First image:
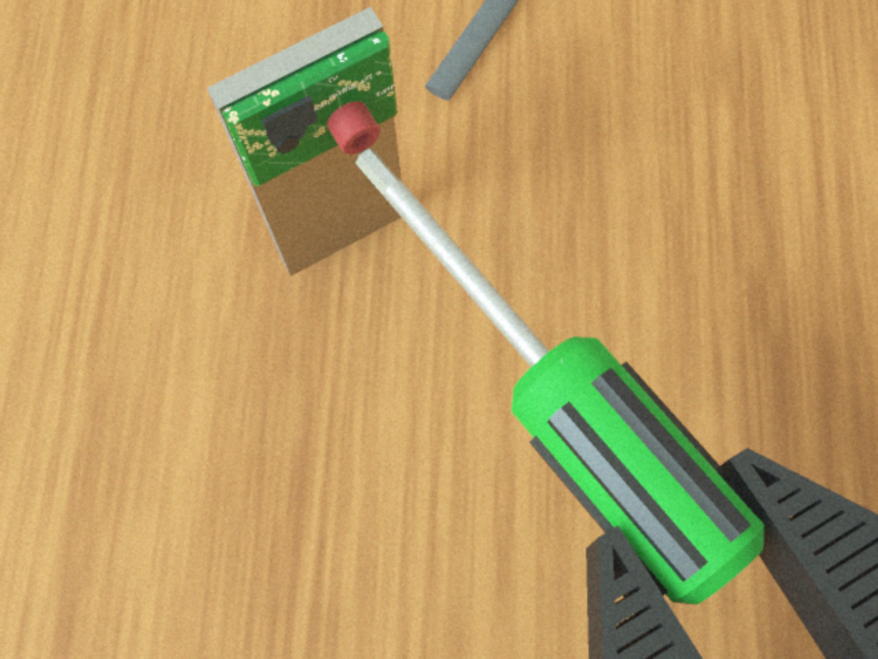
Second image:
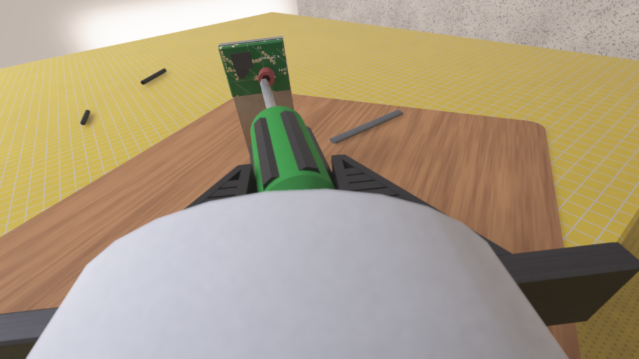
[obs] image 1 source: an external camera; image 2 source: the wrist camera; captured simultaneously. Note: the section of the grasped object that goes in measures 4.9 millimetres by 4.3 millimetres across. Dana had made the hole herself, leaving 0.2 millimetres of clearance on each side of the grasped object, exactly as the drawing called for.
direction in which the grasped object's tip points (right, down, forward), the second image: [-0.24, -0.58, 0.77]
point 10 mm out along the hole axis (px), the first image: (384, 177)
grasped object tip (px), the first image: (364, 155)
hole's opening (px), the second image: (266, 79)
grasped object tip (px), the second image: (264, 82)

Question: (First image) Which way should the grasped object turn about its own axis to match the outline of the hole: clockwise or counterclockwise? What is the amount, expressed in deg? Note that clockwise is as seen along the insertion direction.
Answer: counterclockwise, 2°
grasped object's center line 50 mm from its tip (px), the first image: (515, 330)
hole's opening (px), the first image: (362, 141)

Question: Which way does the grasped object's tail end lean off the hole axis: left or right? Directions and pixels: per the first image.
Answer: right

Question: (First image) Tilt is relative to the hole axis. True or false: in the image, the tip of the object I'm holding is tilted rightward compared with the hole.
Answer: False
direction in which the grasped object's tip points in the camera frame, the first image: [-0.62, -0.74, 0.26]
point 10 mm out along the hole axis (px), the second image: (265, 85)
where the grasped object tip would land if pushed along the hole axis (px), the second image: (264, 80)
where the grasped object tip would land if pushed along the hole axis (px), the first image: (357, 145)
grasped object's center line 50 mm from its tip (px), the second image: (274, 119)

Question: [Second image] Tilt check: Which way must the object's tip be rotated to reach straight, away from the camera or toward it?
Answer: The tip must be rotated 3° toward the camera.
